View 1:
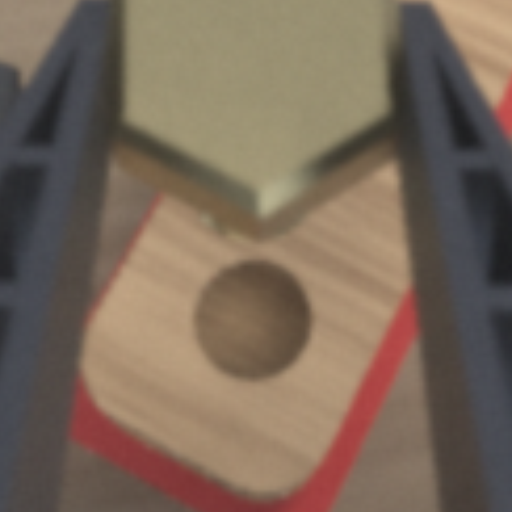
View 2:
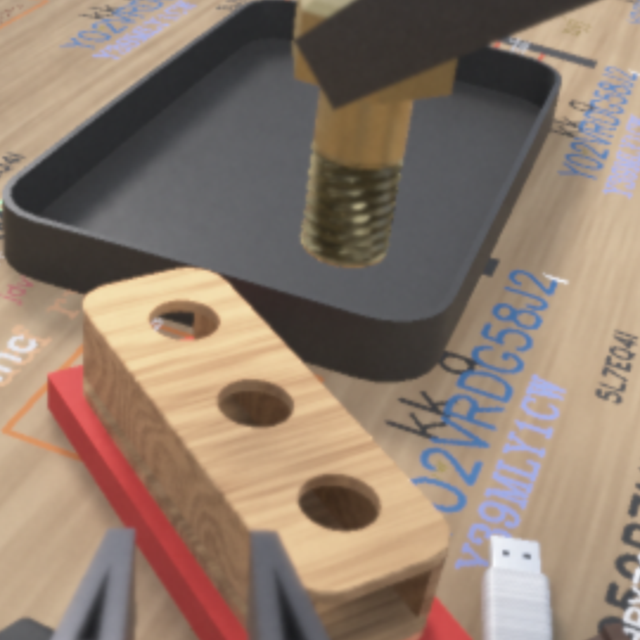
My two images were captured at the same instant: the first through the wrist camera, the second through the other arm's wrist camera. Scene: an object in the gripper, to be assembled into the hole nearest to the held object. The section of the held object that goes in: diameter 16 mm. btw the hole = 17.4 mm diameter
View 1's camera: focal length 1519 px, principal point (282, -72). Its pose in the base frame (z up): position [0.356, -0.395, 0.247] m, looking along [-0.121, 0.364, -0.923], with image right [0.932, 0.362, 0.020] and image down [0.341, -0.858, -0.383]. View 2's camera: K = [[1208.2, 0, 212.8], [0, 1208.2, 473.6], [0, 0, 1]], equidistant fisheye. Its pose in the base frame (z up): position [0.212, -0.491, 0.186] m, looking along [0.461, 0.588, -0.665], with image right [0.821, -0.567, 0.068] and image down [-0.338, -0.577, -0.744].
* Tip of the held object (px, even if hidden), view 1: (253, 174)
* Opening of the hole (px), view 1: (253, 319)
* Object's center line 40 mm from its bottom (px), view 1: (254, 69)
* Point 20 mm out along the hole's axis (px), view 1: (253, 297)
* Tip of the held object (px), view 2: (343, 246)
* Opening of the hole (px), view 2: (339, 501)
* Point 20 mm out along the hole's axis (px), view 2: (353, 426)
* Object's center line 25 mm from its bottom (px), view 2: (362, 119)
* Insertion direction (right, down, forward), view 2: [-0.07, 0.74, 0.66]
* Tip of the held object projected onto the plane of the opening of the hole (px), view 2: (306, 486)
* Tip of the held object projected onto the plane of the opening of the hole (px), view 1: (252, 265)
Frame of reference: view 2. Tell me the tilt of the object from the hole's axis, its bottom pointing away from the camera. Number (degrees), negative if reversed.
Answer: 0.0
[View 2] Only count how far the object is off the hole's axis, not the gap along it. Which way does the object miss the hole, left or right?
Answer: left
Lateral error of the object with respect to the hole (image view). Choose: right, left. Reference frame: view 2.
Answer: Left
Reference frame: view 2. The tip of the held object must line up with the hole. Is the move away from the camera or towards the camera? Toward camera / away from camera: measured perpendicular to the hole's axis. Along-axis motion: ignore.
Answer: Towards
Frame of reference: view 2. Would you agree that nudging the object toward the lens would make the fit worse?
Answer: No
